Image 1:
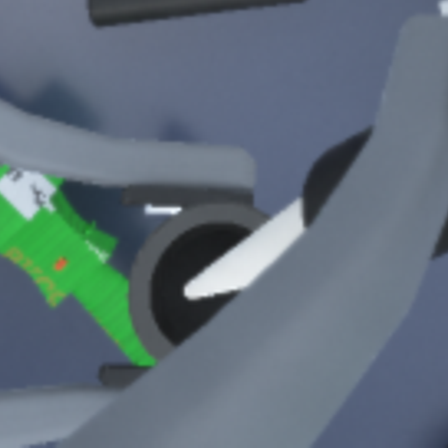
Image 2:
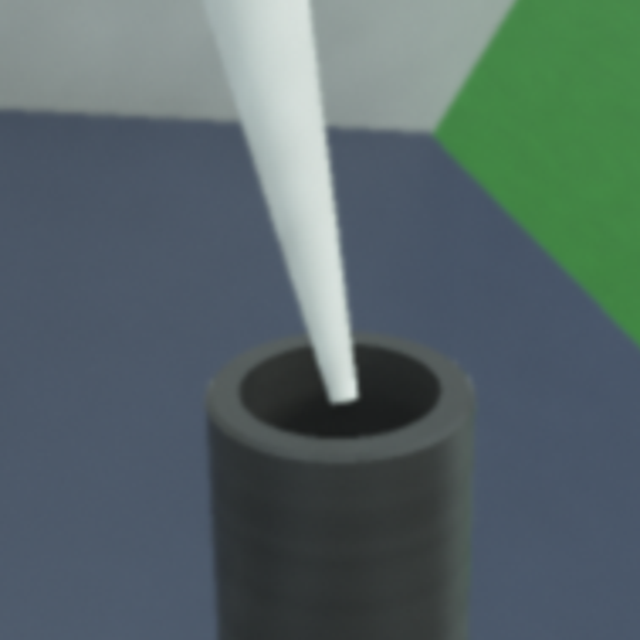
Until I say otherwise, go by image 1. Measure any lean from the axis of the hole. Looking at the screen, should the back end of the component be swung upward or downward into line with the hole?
downward
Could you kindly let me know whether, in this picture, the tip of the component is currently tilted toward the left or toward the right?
The tip is tilted toward the left.
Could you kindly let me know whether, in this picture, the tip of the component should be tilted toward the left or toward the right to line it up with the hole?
The tip should be tilted toward the right.
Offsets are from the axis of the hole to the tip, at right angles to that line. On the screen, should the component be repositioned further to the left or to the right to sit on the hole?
It should be repositioned further to the right.
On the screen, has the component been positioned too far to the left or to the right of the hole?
It has been positioned too far to the left.
